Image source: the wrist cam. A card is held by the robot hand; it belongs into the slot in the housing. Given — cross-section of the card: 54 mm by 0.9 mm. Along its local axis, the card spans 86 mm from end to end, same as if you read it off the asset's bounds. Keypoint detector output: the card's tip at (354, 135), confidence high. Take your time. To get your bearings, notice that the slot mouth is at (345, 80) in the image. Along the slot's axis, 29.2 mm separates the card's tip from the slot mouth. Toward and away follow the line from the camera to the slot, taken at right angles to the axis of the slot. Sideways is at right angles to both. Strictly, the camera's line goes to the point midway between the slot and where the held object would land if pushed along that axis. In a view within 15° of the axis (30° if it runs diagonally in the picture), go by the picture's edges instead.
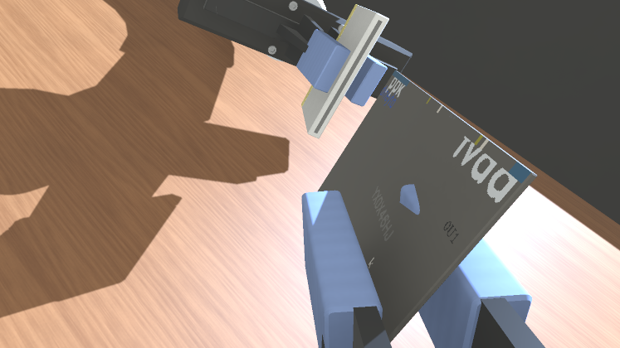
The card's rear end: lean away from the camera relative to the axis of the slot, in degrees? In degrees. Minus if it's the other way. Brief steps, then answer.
Tip at (354, 135)
50 mm back along its center line: (374, 200)
If it were straight, that would be at (397, 219)
The difference has a component of 24.9 px closer to the camera
At about 3.43 px/mm, that's 24.9 / 3.43 = 7.3 mm
Its rear end leans asin(7.3 / 50) = 8° that way, so its tip points farther from the camera
=> -8
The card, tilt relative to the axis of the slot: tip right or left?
right
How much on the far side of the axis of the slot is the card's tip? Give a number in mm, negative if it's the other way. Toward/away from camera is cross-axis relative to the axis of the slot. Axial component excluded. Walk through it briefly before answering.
Tip at (354, 135), slot at (345, 80)
Gap along the axis ≈ 29.2 mm
Pushed straight in, it lands at (341, 107)
Its miss has a component of 21.5 px farther from the camera
Scale that way ≈ 2.14 px/mm
Offset = 21.5 / 2.14 = 10.0 mm
=> 10.0
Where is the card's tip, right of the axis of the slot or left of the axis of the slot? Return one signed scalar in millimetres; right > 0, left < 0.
-7.5
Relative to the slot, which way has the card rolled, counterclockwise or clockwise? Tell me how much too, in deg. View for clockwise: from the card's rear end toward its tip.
clockwise, 1 degree
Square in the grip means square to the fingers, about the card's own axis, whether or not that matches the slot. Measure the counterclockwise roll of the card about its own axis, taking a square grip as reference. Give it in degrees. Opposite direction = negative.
-32
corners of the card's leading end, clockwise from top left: (392, 73), (395, 74), (321, 189), (319, 188)
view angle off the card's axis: 19 degrees
